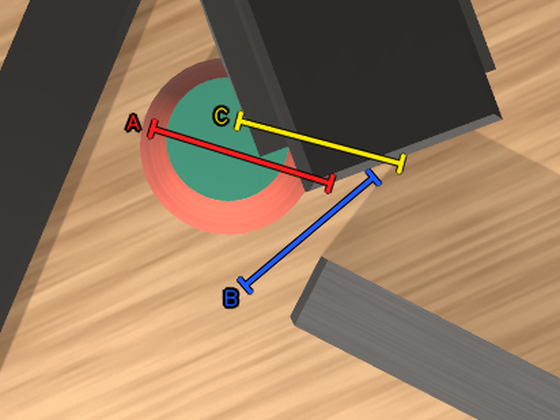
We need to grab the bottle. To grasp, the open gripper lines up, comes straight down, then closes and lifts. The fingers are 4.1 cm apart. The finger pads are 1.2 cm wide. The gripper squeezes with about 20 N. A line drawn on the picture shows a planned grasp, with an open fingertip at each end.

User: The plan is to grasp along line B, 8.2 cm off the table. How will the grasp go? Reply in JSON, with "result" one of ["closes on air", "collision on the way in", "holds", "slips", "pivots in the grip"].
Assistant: {"result": "closes on air"}
